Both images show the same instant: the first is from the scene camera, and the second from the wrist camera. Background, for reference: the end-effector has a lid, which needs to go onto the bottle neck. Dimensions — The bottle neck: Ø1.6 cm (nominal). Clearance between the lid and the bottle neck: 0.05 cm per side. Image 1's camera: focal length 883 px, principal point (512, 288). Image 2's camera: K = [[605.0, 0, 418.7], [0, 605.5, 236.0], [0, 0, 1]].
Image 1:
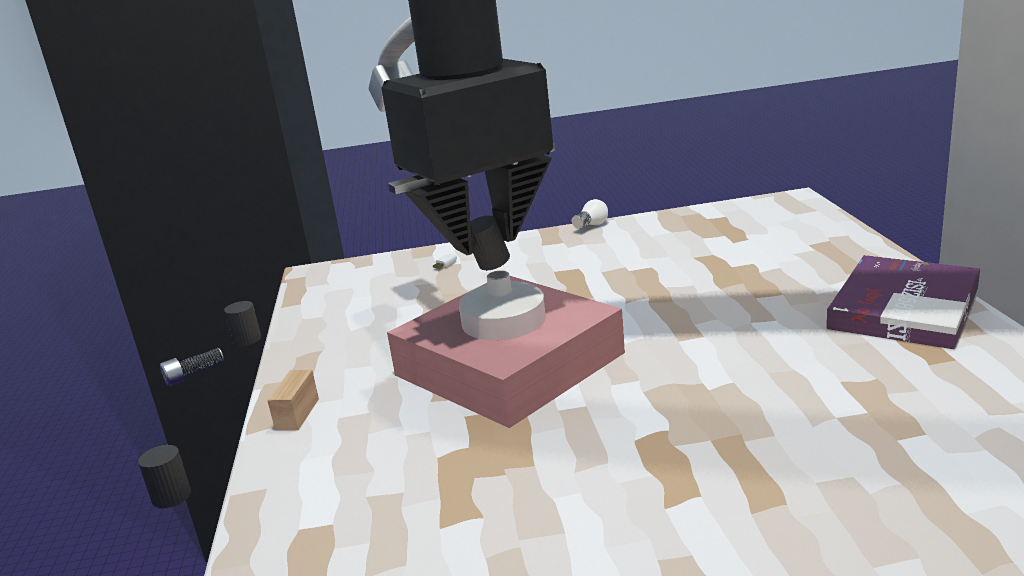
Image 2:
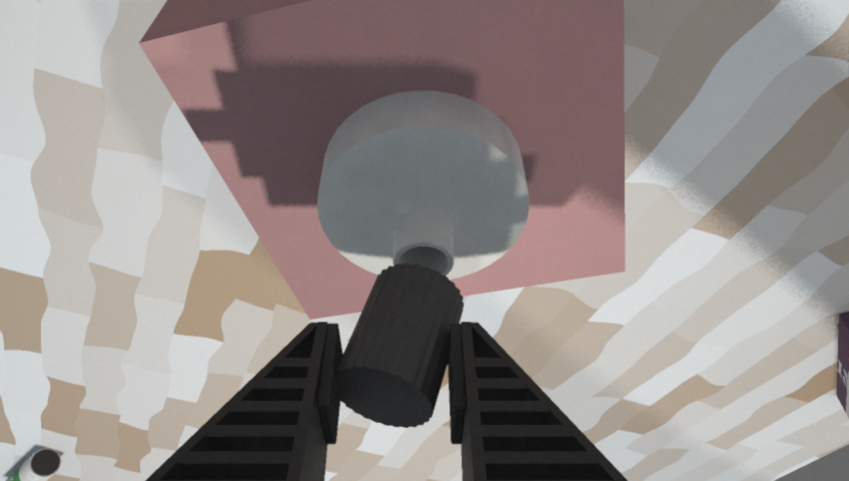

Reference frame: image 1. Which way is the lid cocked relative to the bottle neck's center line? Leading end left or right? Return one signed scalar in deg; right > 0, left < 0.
+14
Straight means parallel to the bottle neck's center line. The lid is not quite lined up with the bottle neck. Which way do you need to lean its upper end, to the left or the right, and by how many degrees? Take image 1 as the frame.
To the right, 14°
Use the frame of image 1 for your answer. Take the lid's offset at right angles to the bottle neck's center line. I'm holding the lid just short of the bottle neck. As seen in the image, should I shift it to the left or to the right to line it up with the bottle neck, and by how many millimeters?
To the right, 1.1 mm
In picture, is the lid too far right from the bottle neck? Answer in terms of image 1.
No
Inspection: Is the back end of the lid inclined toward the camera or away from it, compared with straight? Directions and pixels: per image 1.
The back end is inclined 7° toward the camera.
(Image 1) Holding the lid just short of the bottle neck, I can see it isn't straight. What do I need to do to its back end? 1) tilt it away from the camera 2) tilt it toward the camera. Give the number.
1
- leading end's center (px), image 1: (494, 260)
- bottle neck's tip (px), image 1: (497, 274)
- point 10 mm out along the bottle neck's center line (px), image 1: (496, 261)
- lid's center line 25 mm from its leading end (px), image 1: (481, 230)
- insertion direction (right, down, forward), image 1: [0.11, 0.91, 0.41]
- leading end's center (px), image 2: (419, 295)
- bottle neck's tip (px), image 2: (423, 263)
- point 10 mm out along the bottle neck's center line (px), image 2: (423, 293)
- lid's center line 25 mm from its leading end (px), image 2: (388, 380)
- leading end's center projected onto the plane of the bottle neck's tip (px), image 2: (419, 263)
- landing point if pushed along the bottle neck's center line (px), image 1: (496, 275)
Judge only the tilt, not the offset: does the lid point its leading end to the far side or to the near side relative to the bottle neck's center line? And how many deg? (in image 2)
far side, 1°
